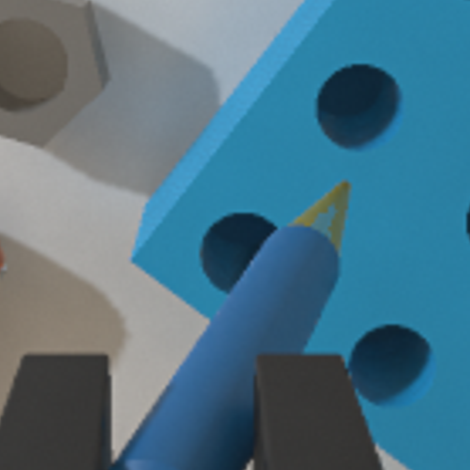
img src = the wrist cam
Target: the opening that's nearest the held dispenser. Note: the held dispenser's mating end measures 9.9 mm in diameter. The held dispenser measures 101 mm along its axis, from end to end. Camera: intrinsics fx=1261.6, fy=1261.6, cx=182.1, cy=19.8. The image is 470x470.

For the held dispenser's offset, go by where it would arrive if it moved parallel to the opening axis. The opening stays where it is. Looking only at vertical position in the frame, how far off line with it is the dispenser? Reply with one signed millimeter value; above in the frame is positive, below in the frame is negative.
-6.0 mm
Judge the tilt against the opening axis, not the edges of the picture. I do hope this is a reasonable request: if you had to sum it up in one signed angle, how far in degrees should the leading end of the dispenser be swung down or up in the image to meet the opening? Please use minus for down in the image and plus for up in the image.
-4°
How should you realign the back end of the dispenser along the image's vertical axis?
Tilt it up
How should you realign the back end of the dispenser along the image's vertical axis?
Tilt it up
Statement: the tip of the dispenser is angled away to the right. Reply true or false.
true
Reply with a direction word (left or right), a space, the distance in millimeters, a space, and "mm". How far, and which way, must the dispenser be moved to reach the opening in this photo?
right 6.0 mm
